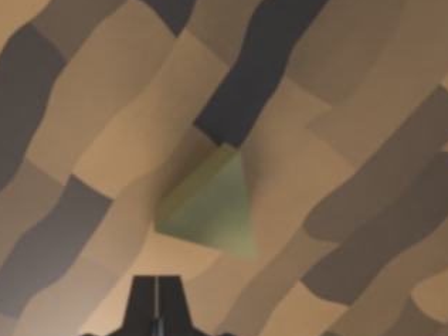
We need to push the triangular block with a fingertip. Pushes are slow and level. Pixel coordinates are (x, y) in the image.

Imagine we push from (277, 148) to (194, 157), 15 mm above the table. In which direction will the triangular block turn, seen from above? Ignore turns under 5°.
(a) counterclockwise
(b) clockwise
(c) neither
a
